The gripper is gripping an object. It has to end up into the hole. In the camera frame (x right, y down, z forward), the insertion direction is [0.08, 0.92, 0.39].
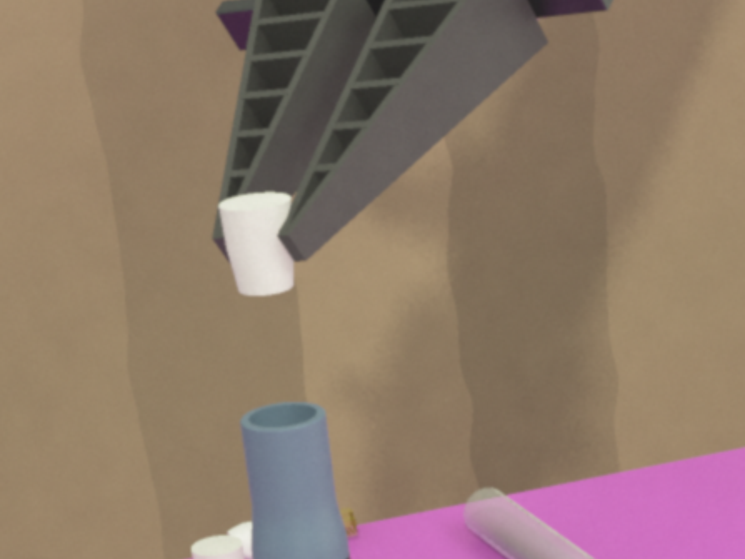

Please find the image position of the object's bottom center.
[266, 287]

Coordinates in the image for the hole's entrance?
[282, 415]

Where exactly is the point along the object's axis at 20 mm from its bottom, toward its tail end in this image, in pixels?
[256, 213]

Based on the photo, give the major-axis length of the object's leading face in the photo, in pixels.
54 px

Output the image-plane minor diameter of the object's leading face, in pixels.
14 px

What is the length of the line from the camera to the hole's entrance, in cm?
55.1 cm

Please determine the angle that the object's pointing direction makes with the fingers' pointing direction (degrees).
60°

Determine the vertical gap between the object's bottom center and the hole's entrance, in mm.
35.7 mm

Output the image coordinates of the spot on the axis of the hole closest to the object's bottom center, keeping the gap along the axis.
[266, 287]

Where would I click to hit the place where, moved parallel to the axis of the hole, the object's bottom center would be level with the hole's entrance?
[282, 415]
